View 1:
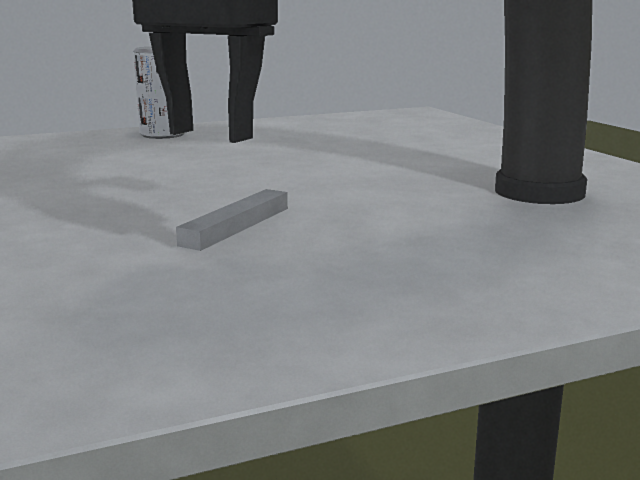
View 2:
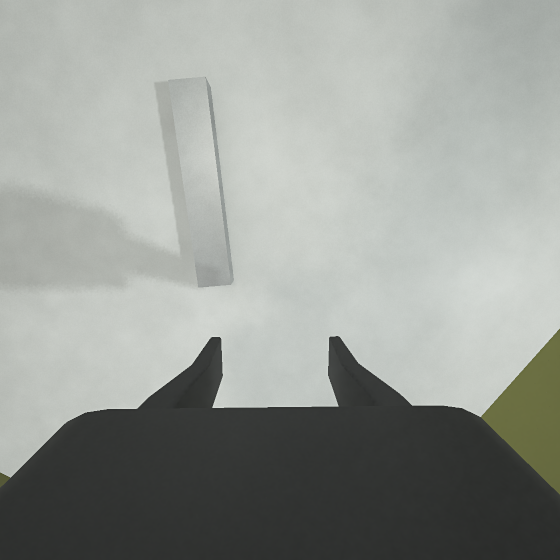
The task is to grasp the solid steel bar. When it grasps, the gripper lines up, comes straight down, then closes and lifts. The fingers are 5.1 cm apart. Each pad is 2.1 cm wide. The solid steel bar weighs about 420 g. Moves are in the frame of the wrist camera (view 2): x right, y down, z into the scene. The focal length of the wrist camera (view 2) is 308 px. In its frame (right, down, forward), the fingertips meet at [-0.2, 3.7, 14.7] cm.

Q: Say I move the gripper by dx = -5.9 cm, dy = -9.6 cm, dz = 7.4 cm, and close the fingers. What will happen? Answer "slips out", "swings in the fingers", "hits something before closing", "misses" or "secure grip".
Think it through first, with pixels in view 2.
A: Open fingertips: [159, 197] and [231, 197]
Their height above the table: 0.6 cm
Way in: clear.
The fingers overlap it by 1.1 cm from their tips.
Width at the pads: 2.3 cm
Once gripped, the pads press on it head-on.
Weight: about 420 g
Center of mass: [204, 190], 0.5 cm horizontally from the middle of where it's gripped
The pads can hold that.
Answer: secure grip
